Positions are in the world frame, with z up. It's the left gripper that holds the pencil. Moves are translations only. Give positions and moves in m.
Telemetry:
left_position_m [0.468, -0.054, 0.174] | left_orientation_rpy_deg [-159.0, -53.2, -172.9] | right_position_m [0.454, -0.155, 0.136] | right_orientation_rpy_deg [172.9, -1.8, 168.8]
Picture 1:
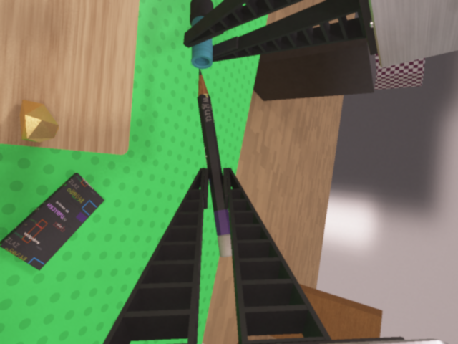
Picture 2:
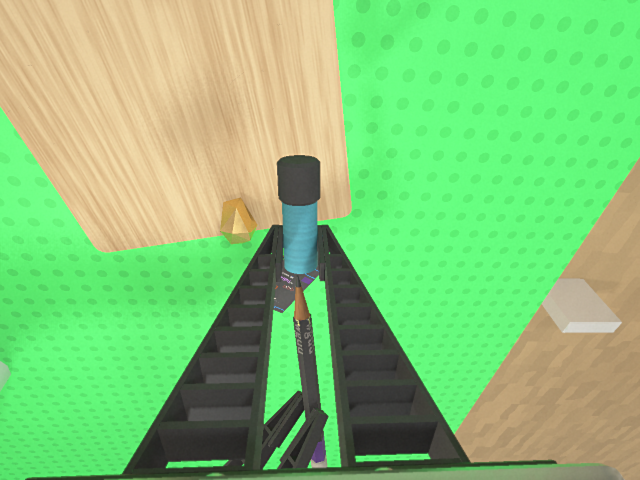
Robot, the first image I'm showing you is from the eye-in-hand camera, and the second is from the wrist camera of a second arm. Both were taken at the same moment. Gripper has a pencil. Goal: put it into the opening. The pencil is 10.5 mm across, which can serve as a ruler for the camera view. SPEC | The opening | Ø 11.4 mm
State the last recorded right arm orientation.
[172.9, -1.8, 168.8]

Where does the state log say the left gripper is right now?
[0.468, -0.054, 0.174]
